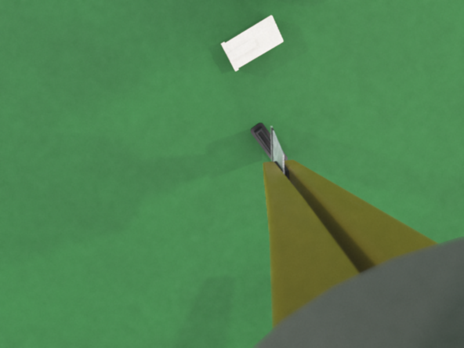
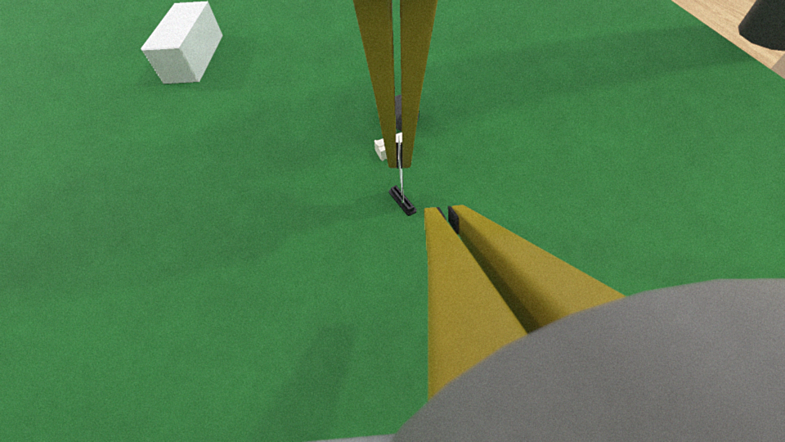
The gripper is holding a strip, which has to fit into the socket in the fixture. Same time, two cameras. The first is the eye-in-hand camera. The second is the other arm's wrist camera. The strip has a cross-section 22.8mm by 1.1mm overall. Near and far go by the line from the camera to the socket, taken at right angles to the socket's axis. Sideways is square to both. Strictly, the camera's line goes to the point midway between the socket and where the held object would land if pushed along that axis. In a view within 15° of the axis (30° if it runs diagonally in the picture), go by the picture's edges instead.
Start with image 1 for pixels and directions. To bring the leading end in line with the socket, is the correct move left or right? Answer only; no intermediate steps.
left
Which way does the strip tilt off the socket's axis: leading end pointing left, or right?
right
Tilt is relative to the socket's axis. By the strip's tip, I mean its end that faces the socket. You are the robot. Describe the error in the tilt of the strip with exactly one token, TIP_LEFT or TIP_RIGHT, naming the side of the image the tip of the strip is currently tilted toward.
TIP_RIGHT
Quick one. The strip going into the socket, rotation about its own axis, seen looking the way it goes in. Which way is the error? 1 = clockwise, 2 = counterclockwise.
1
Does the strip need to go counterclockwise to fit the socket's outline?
Yes
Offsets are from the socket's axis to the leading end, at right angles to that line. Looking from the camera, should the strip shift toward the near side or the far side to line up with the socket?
Far side
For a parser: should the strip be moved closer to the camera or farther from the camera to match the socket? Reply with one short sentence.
It should be moved farther from the camera.
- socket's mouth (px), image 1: [270, 147]
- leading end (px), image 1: [271, 144]
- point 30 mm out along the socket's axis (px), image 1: [279, 165]
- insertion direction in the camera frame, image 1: [-0.03, -0.38, 0.92]
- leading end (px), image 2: [402, 191]
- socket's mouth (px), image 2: [402, 196]
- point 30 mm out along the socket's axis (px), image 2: [401, 170]
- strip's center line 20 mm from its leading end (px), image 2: [401, 174]
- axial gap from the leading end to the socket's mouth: 0.0024 m
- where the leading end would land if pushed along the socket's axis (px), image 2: [402, 193]
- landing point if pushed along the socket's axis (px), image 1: [271, 143]
